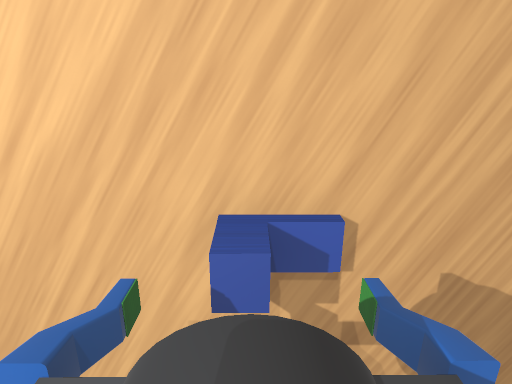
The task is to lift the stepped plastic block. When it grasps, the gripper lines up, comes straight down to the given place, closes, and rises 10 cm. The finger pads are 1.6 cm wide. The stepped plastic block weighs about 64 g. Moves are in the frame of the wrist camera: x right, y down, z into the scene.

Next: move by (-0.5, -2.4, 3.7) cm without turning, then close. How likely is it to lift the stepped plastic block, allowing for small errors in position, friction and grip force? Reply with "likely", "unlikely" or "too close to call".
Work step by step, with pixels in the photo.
Open fingertips: (154, 228) and (329, 228)
Their height above the table: 2.8 cm
Way in: clear.
The fingers overlap it by 2.3 cm from their tips.
Width at the pads: 2.9 cm
Once gripped, the pads press on it head-on.
Weight: about 64 g
Center of mass: (259, 254), 1.9 cm horizontally from the middle of where it's gripped
The pads can hold that.
Answer: likely
